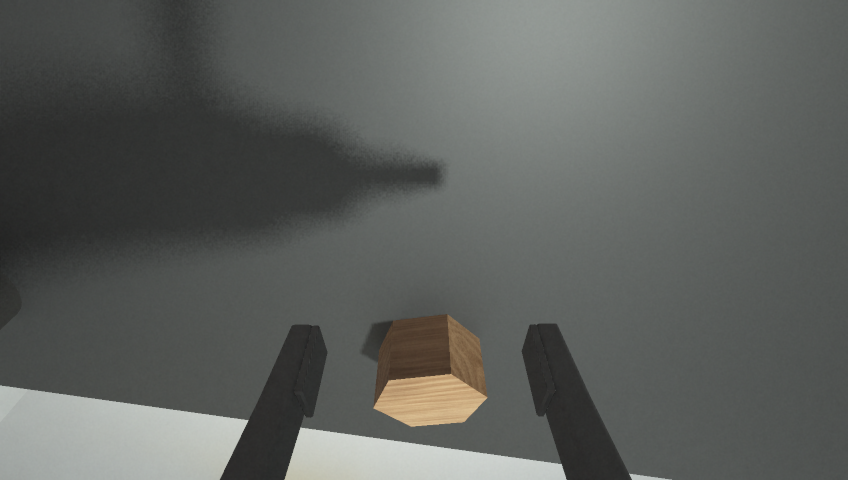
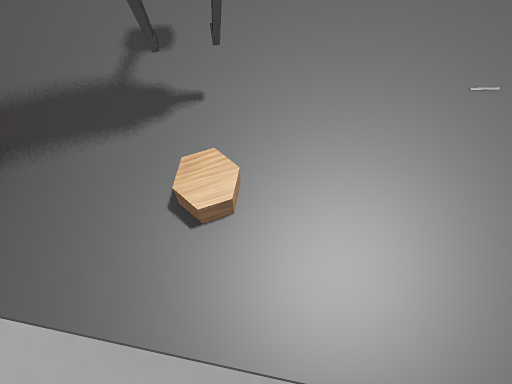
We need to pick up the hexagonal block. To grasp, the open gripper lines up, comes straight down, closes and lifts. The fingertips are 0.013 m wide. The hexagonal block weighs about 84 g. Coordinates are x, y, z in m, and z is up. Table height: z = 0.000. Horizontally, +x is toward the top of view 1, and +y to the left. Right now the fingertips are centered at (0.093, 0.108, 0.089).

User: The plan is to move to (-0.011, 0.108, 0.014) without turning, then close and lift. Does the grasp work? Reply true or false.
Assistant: false

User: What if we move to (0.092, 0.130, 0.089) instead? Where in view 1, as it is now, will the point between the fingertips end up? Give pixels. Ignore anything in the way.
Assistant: (347, 340)

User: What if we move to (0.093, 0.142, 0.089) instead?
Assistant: (303, 338)

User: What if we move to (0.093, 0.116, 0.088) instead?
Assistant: (395, 335)

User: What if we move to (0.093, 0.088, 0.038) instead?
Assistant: (476, 225)

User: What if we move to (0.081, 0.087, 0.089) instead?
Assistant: (495, 362)

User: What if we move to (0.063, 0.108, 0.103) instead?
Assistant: (424, 437)

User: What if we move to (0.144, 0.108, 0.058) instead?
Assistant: (424, 116)

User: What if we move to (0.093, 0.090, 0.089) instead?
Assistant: (488, 337)
